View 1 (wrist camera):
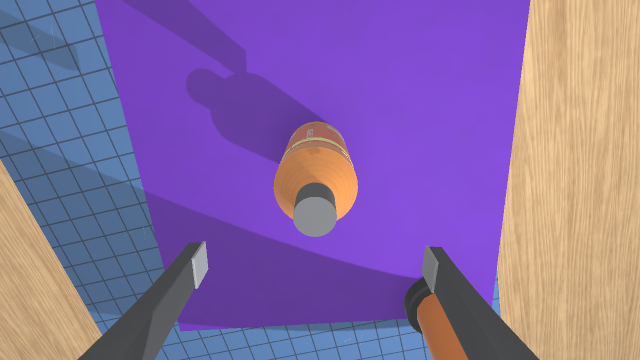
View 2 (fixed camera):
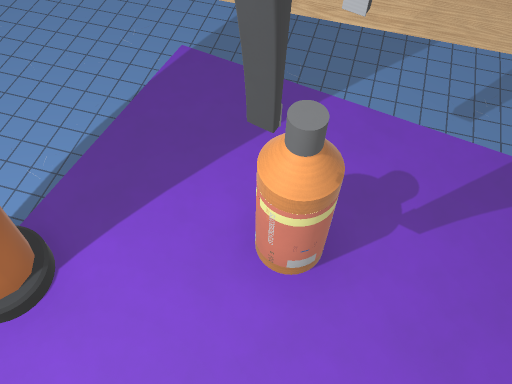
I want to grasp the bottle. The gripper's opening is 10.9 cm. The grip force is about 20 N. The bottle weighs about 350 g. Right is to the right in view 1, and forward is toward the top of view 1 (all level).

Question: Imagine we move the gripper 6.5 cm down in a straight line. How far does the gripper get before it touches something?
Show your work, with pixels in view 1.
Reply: Path of the gripper's tip: [315, 257] to [316, 205]
Height above the table: 22.3 cm to 15.9 cm
Nothing is in the way.
Answer: All the way
